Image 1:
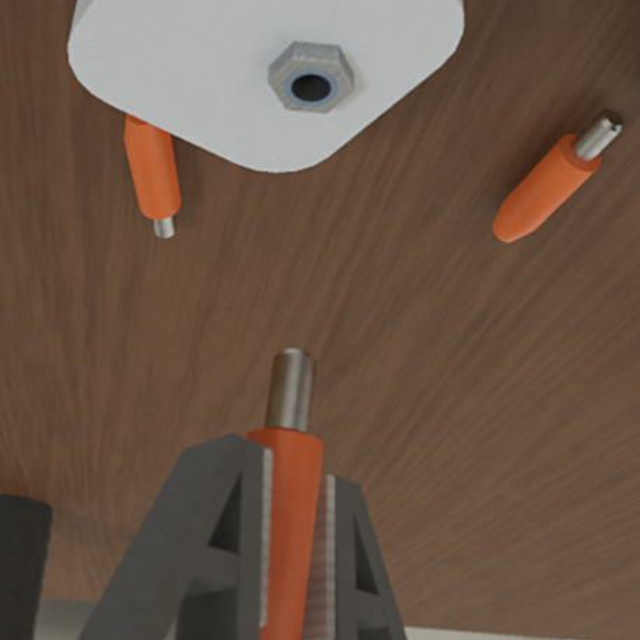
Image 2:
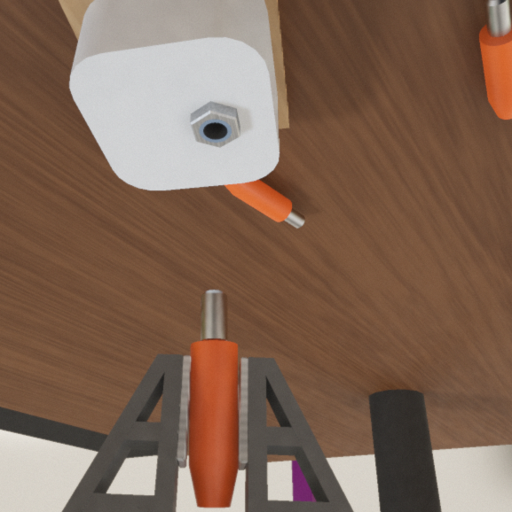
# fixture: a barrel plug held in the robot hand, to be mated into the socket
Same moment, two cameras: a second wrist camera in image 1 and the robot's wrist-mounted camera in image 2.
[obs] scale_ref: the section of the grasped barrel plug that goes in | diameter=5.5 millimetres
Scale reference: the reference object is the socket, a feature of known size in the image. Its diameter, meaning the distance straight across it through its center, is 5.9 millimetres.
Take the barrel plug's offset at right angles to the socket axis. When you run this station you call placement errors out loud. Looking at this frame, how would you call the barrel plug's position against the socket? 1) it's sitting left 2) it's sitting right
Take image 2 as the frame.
2

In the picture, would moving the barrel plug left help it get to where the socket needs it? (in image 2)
Yes

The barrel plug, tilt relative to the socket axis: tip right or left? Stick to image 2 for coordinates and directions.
Left

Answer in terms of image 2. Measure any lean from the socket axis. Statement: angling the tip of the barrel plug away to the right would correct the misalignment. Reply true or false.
true

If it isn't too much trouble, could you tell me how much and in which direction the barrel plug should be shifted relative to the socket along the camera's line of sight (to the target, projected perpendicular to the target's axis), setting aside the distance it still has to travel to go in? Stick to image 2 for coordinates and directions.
2.1 mm toward the camera

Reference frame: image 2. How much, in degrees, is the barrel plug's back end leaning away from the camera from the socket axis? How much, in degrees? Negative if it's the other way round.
9

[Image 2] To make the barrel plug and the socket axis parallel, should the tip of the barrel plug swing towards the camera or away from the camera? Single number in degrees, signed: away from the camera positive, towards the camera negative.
9
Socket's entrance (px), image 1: (311, 88)
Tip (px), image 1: (296, 354)
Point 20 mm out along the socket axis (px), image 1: (307, 198)
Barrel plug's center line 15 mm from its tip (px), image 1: (280, 472)
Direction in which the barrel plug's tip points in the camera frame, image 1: [0.14, -0.92, 0.36]
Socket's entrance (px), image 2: (215, 131)
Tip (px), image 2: (214, 292)
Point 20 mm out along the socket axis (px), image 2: (212, 198)
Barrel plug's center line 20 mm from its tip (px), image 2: (213, 391)
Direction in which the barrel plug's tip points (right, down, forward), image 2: [0.00, -0.94, 0.34]
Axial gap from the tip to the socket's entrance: 42.4 mm
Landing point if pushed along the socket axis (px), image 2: (220, 137)
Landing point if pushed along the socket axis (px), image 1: (305, 98)
